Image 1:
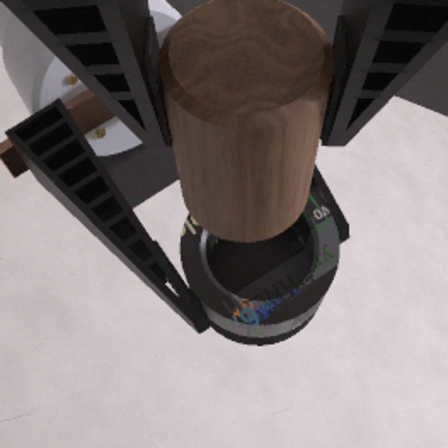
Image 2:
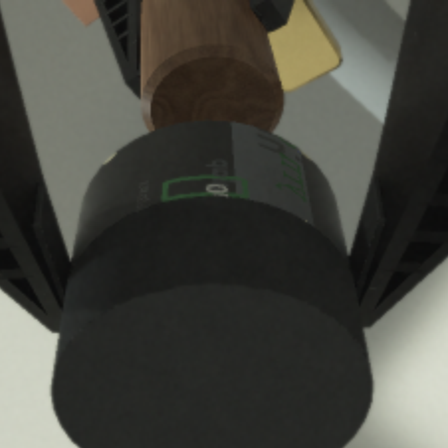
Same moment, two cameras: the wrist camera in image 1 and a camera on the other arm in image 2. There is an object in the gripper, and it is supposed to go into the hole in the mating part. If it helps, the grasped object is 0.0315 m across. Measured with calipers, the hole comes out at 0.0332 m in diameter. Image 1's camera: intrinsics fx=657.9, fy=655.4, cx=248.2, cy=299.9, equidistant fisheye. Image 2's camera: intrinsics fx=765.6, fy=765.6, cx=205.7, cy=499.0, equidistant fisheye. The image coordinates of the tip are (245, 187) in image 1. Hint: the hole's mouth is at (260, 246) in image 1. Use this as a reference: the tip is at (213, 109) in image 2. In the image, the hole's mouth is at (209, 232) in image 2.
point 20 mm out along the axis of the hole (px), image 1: (261, 224)
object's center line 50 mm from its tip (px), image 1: (246, 63)
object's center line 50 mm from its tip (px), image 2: (200, 14)
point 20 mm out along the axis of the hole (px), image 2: (208, 173)
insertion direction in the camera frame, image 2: [0.01, 0.85, -0.53]
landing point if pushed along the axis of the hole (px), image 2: (216, 206)
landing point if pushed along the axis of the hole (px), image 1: (245, 233)
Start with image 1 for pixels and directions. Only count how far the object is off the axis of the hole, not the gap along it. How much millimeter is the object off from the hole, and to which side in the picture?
5 mm to the left
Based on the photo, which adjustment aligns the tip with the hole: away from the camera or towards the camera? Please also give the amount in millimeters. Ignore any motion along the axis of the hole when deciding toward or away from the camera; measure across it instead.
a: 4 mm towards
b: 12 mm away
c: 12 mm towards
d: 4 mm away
a
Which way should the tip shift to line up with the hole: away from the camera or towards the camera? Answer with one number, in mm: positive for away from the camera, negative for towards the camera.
-4
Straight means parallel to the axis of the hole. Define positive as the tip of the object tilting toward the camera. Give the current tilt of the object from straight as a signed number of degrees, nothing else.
5
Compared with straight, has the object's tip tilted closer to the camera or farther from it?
Closer to the camera.
